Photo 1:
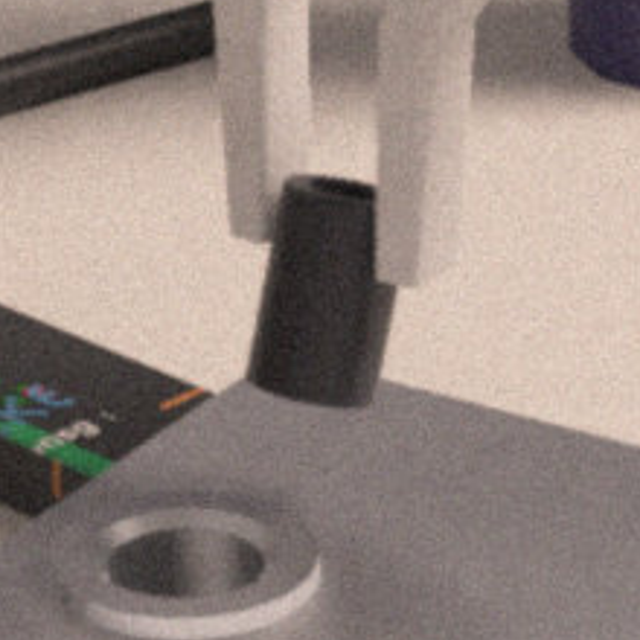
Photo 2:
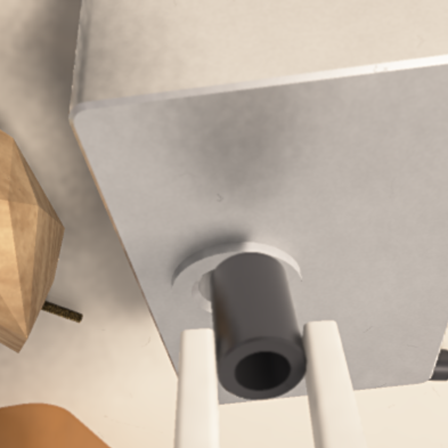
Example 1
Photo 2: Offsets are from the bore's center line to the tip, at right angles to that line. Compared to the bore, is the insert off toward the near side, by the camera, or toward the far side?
Toward the near side, 20 mm.
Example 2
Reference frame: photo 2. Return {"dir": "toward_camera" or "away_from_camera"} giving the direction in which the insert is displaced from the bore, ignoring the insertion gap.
{"dir": "toward_camera"}
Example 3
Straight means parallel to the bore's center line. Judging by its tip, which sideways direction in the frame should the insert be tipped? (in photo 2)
Right
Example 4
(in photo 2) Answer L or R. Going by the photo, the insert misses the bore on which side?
R
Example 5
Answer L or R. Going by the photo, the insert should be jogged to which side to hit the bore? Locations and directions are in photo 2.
L
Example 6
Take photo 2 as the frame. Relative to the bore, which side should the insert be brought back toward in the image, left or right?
Left
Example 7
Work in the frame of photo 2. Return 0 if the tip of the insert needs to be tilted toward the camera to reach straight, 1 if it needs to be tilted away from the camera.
0
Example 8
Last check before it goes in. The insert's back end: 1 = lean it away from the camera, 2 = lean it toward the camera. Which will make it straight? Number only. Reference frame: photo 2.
1
